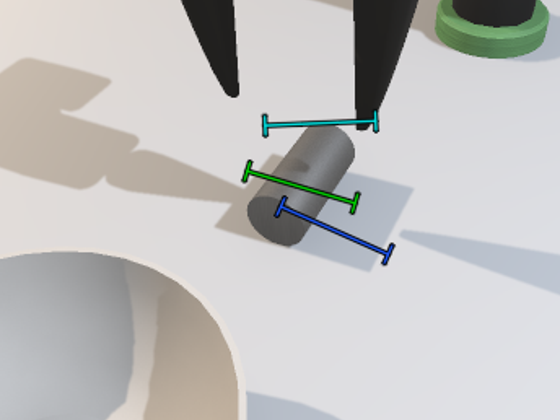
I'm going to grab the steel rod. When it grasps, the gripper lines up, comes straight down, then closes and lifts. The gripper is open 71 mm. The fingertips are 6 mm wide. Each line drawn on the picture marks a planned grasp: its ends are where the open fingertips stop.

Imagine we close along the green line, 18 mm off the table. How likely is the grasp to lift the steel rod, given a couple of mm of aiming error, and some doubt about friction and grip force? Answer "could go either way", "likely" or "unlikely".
likely
